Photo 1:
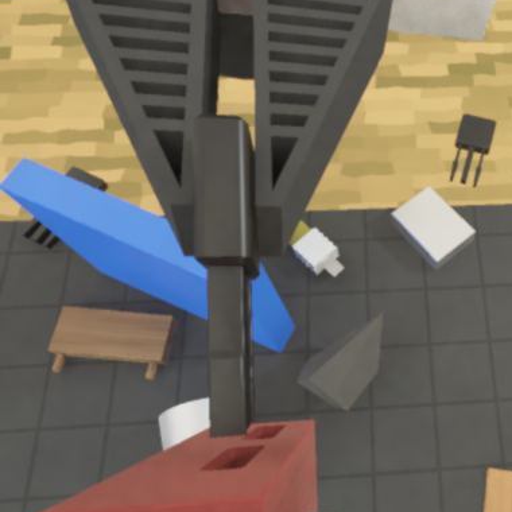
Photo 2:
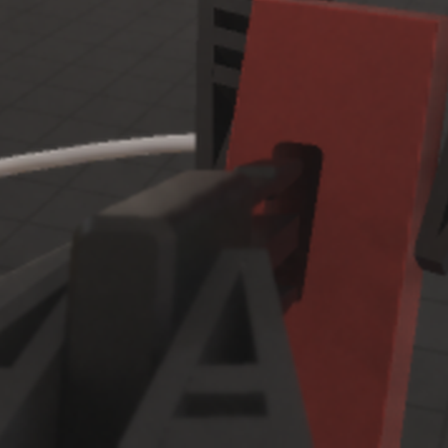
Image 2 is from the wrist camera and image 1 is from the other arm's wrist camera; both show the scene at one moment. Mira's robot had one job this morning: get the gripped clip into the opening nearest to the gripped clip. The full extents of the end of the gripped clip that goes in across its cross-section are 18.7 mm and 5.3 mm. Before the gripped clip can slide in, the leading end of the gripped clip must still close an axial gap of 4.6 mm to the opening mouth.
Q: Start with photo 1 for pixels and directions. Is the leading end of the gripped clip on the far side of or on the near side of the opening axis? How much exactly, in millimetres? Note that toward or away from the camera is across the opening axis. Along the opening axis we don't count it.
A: 0 mm
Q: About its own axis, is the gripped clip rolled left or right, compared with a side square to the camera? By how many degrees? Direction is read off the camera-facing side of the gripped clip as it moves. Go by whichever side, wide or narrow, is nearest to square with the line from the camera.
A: left, 6.4°
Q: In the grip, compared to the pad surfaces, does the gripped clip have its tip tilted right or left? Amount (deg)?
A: 0.0°
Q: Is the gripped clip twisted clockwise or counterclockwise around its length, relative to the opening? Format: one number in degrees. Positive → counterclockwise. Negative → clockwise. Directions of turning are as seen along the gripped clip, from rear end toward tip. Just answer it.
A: +6.2
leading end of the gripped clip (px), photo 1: (234, 429)
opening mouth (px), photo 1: (235, 456)
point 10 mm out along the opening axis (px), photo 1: (234, 395)
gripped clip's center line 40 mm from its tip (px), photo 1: (229, 192)
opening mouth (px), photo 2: (287, 222)
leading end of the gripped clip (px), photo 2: (278, 229)
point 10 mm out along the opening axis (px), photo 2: (265, 241)
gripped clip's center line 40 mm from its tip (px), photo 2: (155, 334)
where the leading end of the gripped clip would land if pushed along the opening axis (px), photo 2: (287, 221)
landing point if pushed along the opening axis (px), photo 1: (235, 457)
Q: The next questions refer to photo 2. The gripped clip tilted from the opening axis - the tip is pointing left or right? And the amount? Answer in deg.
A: 0.0°
